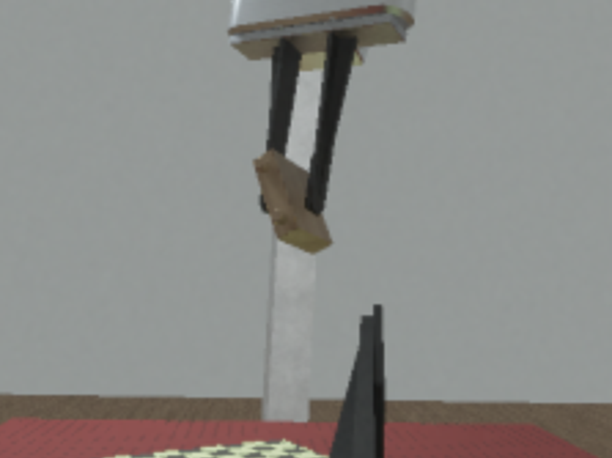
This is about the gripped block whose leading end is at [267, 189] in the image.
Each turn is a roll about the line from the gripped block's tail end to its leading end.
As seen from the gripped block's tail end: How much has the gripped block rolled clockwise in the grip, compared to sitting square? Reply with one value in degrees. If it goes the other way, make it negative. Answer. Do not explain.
28
